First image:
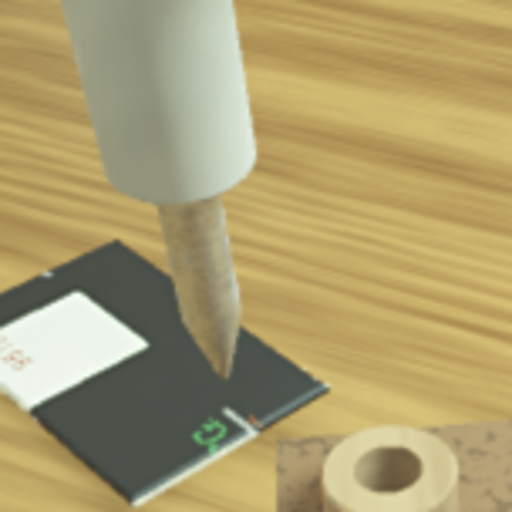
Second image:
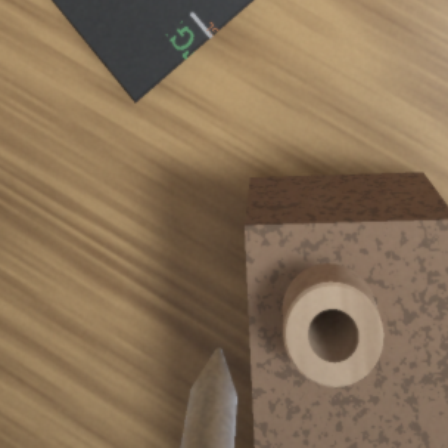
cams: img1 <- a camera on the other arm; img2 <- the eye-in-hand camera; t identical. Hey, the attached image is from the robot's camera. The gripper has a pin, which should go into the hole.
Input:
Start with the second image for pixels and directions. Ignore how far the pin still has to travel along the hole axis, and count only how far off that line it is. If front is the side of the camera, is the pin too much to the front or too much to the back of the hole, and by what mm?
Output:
Too much to the front, 3.6 mm.
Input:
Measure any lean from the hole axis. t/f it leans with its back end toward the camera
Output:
false
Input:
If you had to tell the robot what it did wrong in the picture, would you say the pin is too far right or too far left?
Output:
I'd say it's too far left.
